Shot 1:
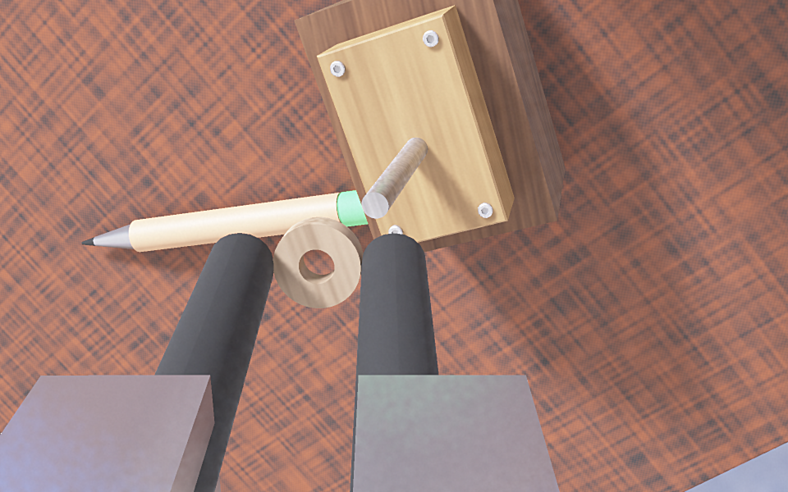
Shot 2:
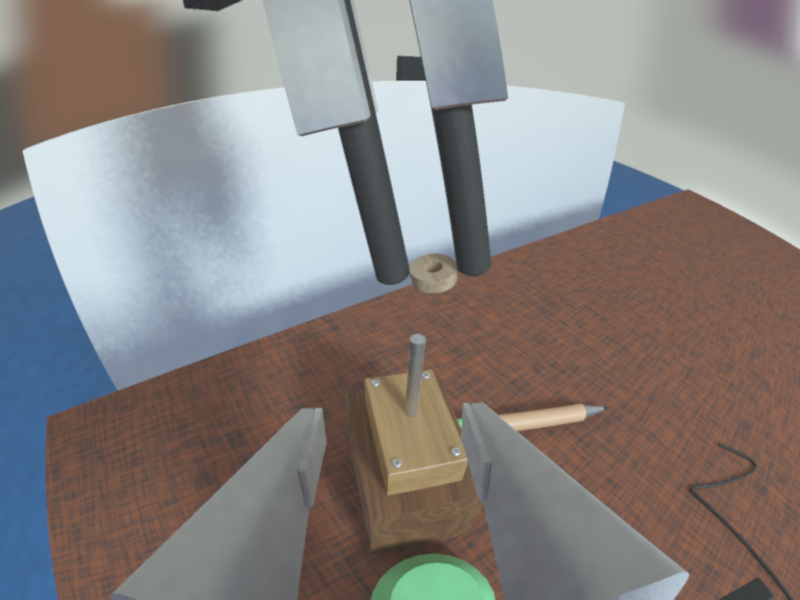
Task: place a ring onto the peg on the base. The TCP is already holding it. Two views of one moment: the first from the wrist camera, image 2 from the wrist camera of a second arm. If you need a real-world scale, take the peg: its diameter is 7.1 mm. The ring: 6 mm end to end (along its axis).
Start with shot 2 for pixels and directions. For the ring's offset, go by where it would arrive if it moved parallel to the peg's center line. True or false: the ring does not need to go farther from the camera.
True
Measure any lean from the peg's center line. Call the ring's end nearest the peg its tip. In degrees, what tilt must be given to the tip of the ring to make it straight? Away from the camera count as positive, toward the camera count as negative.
-5°
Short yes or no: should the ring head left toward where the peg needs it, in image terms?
Yes
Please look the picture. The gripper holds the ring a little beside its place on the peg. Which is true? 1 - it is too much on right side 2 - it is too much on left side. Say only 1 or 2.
1
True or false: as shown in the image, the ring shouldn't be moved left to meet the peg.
False
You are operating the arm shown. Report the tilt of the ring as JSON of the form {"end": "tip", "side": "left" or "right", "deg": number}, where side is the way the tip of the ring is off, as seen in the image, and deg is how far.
{"end": "tip", "side": "right", "deg": 8}
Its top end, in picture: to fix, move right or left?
right
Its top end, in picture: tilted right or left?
left
